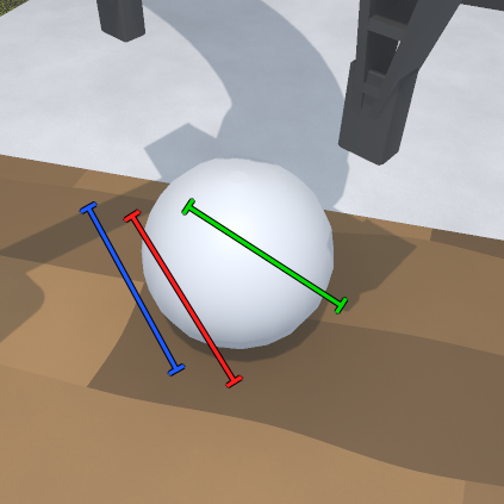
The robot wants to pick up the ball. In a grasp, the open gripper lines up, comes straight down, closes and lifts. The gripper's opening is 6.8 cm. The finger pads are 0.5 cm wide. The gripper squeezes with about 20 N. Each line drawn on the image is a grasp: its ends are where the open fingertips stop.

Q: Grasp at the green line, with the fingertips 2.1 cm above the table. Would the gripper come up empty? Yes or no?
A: No
